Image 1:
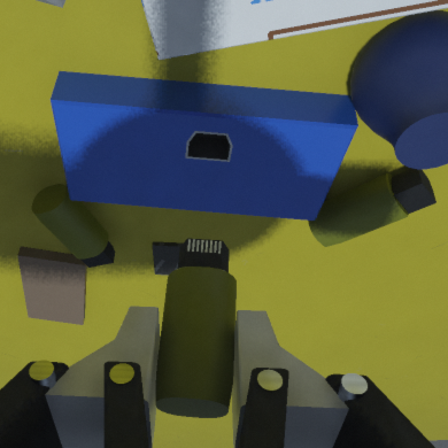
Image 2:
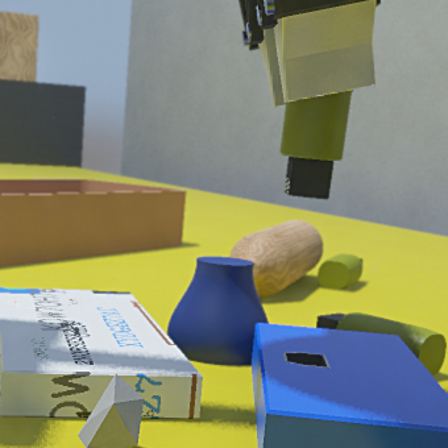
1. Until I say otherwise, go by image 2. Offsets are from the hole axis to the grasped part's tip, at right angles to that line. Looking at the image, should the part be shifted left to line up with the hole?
No

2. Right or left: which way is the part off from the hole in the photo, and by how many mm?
Left, 5 mm

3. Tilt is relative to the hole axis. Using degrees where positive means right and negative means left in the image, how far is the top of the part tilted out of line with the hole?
2°

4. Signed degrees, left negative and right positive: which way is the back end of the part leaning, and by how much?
+2°

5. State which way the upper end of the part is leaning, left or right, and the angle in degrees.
Right, 2 degrees
